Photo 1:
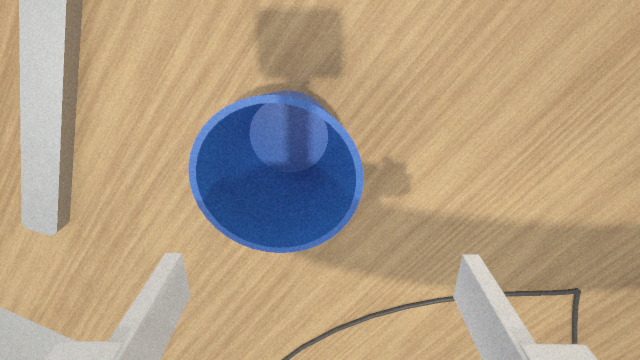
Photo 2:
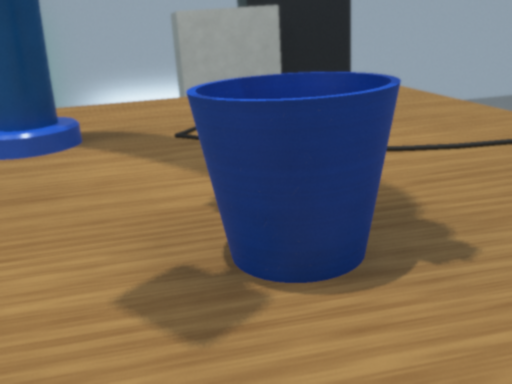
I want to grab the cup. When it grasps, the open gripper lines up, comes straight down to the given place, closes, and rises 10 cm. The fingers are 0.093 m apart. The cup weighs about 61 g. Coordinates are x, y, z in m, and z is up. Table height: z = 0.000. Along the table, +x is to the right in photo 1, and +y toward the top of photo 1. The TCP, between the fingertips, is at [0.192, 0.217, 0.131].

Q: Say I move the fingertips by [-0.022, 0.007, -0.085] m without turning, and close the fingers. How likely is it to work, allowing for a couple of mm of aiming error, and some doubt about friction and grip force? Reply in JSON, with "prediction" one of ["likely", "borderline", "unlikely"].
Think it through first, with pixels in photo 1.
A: Open fingertips: [199, 159] and [366, 160]
Their height above the table: 0.046 m
Way in: clear.
The fingers overlap it by 0.028 m from their tips.
Width at the pads: 0.083 m
Once gripped, the pads press on it head-on.
Weight: about 61 g
Center of mass: [284, 152], 0.001 m horizontally from the middle of where it's gripped
The pads can hold that.
Answer: {"prediction": "likely"}

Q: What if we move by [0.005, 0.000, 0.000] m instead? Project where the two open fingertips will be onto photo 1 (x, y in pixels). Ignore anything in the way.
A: [201, 272] and [470, 273]

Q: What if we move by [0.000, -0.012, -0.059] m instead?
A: [231, 213] and [412, 214]
